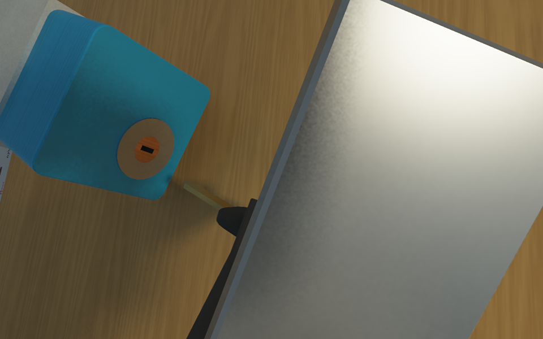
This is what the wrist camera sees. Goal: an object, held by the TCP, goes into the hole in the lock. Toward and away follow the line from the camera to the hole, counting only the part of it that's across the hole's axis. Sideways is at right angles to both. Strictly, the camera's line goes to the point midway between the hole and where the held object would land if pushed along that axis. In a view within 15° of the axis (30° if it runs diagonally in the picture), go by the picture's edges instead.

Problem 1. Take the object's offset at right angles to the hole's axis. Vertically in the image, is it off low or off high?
Low
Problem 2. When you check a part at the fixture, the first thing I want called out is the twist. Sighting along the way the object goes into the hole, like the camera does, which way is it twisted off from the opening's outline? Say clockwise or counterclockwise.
counterclockwise
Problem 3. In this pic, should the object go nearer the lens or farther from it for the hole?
Nearer
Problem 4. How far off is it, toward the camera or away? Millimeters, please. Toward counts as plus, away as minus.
-4.6 mm
